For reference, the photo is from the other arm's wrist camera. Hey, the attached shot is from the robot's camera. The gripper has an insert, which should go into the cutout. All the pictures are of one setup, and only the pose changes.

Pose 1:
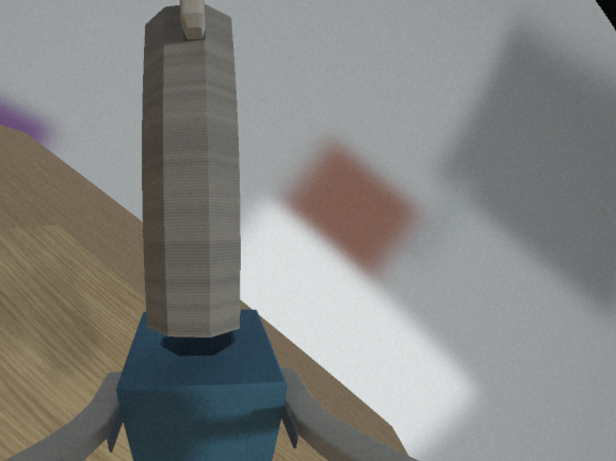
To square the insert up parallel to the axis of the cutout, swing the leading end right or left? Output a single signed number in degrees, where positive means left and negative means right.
-1
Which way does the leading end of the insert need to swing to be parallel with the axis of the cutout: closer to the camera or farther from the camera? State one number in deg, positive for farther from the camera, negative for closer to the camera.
10
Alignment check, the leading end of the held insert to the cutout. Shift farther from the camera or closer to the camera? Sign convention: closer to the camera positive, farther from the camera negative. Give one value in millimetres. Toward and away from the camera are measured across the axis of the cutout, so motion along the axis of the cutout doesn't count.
-13.8
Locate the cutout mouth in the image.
(196, 334)

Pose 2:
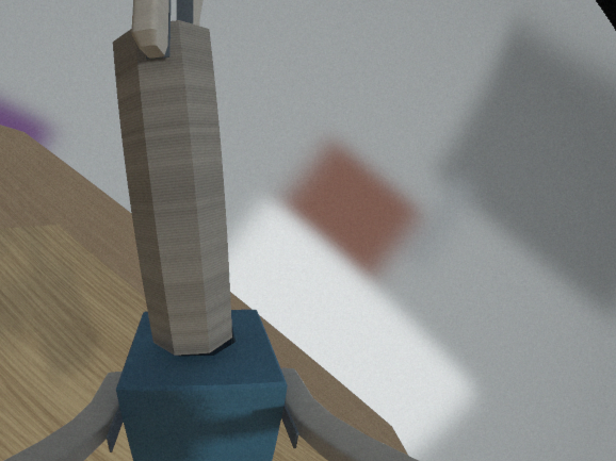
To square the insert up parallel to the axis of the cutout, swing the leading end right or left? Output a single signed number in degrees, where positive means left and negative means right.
4
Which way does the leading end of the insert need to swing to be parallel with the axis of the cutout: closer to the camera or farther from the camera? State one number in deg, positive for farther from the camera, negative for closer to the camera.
-3
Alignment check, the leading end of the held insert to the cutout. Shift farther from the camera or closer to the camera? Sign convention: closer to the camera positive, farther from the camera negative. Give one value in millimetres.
-4.8
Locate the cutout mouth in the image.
(196, 334)

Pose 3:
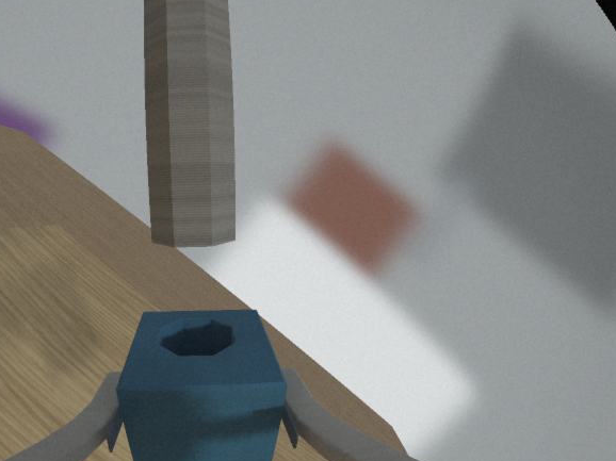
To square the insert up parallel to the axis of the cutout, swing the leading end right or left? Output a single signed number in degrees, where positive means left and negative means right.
0
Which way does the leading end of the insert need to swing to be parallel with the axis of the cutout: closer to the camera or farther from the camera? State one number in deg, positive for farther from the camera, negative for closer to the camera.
0
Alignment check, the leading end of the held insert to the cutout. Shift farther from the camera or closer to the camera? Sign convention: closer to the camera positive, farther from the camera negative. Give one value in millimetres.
0.0
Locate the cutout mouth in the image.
(196, 334)

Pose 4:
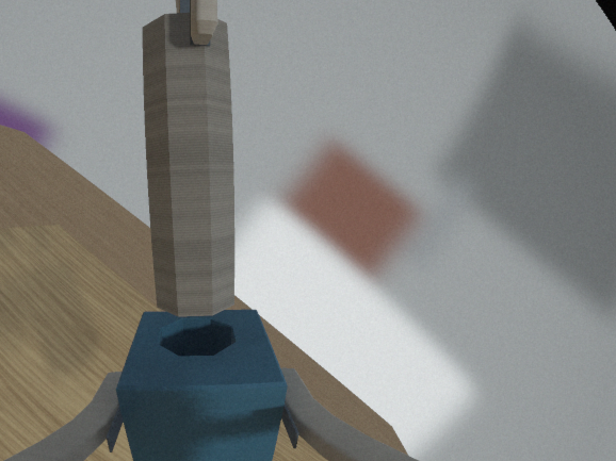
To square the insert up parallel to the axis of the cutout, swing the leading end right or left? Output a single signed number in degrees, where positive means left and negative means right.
1
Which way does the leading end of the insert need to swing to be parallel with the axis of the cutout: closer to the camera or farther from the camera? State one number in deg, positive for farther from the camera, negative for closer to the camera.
0
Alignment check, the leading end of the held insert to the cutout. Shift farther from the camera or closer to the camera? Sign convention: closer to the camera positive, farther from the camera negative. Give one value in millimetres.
0.3
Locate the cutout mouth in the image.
(196, 334)

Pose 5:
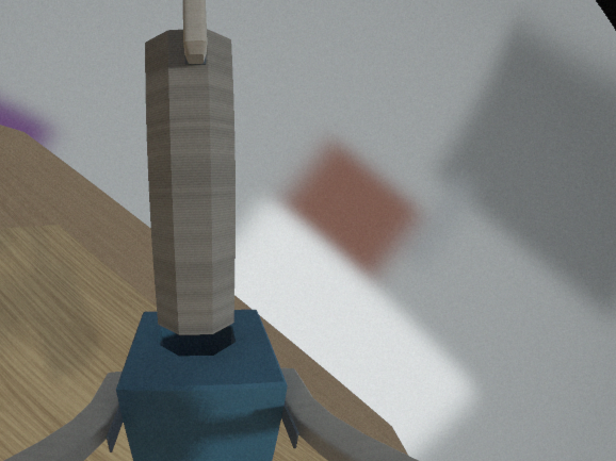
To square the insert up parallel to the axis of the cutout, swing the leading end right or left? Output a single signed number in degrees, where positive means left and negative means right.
0
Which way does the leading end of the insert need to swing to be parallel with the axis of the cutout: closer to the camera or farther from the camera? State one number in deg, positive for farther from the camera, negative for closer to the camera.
0
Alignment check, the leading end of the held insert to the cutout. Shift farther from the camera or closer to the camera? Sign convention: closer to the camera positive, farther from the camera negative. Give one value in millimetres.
0.0
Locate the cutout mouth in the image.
(196, 334)

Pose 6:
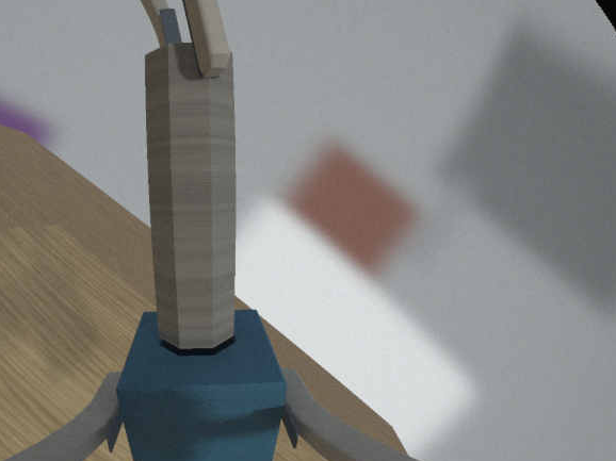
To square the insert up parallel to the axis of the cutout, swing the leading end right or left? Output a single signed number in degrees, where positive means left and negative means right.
0
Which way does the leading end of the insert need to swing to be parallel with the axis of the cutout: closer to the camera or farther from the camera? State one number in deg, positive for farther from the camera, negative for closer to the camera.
0
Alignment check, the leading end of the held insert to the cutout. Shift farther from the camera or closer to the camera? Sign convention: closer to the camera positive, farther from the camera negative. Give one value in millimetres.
-0.3
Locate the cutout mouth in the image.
(196, 334)

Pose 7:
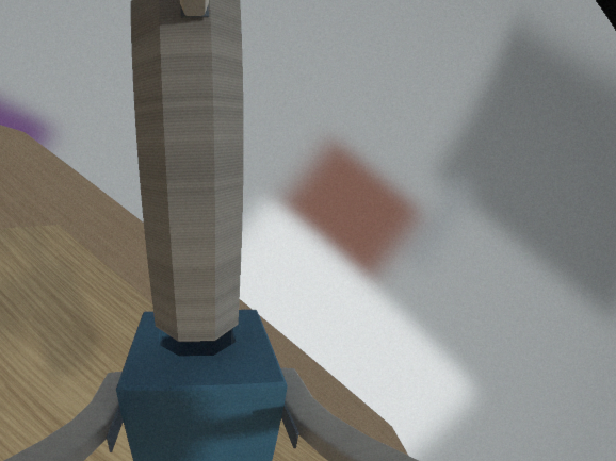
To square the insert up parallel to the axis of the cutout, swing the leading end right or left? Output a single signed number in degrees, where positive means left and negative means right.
0
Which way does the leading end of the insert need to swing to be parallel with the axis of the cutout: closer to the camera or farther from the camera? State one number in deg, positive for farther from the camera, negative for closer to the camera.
-9
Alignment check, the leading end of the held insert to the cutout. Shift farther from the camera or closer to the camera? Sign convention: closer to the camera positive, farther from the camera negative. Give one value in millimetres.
-6.2
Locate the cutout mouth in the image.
(196, 334)

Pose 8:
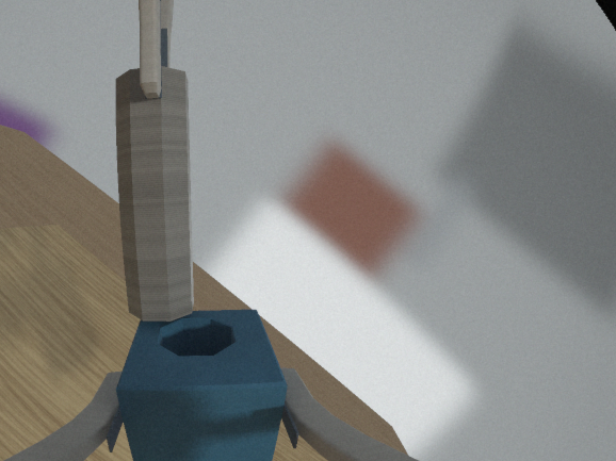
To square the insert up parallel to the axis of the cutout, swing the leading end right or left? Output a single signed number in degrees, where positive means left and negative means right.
0
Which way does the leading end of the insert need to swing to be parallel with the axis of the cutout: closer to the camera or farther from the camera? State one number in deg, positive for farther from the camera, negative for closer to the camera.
2
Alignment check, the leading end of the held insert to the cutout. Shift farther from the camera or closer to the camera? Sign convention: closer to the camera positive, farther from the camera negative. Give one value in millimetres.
14.5
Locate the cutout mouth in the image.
(196, 334)
